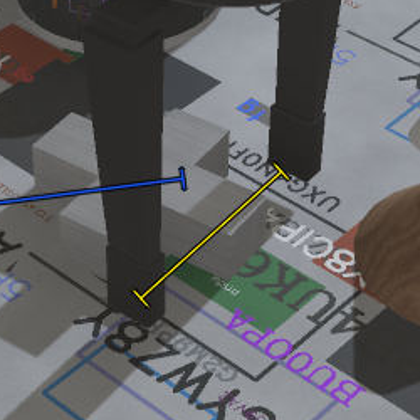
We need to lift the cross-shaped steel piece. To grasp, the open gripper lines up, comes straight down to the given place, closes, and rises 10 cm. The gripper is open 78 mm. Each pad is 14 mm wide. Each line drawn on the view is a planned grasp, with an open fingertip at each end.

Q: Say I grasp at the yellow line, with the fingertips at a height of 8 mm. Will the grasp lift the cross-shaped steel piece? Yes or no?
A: Yes
